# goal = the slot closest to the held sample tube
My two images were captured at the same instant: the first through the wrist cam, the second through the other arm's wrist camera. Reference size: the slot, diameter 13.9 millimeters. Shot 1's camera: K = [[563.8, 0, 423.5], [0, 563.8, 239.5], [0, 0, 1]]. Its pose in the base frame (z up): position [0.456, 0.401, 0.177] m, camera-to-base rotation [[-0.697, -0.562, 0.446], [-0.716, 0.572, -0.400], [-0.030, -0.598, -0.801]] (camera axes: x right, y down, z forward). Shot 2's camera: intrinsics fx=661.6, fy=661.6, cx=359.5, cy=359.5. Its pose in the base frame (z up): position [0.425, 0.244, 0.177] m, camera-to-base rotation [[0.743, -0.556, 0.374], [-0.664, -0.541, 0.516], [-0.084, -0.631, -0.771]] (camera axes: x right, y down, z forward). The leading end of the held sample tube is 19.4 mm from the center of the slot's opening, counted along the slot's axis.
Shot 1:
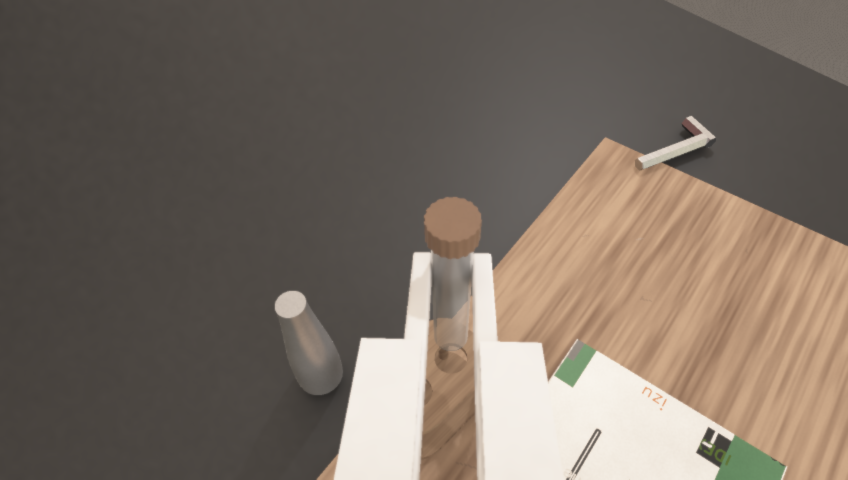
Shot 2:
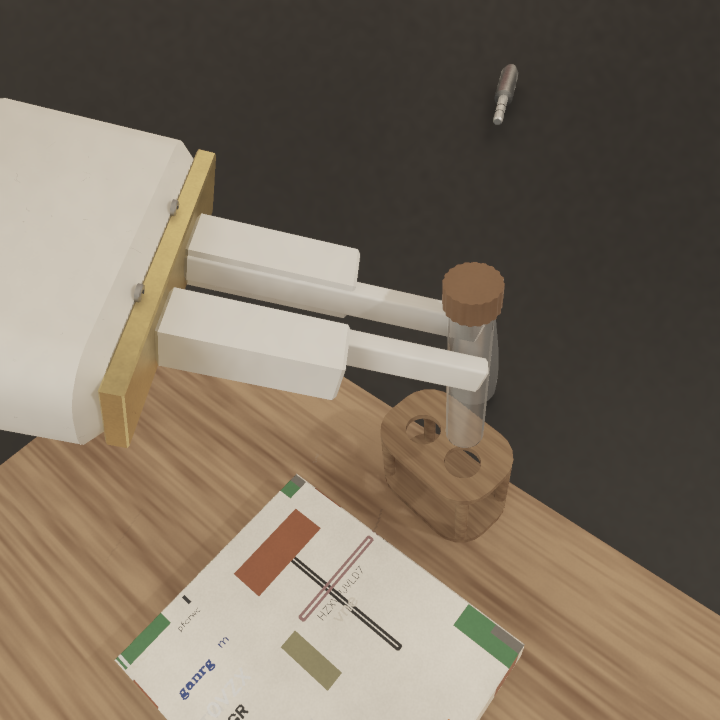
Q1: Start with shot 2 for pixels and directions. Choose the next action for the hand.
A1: It's lined up and straight, so guide it straight in.
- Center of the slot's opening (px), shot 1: (450, 358)
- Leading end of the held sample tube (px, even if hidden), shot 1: (450, 336)
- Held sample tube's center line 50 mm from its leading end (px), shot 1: (451, 265)
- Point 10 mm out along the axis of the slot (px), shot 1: (451, 347)
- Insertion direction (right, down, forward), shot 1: [0.03, 0.60, 0.80]
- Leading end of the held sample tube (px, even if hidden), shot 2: (464, 433)
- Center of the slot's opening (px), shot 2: (462, 461)
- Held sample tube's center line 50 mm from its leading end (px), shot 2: (469, 341)
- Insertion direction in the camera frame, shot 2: [0.08, 0.63, 0.77]
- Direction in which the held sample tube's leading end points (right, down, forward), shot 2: [0.09, 0.63, 0.77]
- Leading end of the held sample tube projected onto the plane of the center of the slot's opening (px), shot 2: (462, 461)
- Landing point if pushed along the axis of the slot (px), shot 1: (450, 358)
